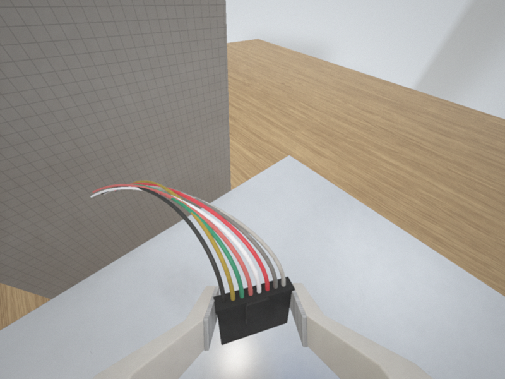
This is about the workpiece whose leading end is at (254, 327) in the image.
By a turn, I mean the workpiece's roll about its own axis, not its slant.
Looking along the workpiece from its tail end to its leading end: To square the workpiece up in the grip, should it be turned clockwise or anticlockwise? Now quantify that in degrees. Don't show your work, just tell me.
16° clockwise
